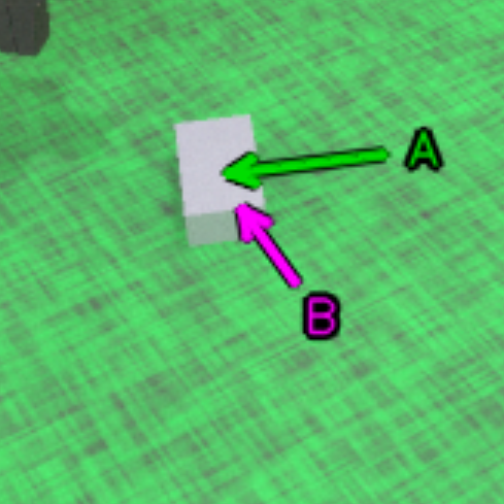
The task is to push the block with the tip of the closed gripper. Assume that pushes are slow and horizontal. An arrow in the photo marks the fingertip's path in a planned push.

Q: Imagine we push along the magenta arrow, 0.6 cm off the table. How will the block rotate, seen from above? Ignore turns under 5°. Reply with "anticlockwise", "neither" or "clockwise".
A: neither
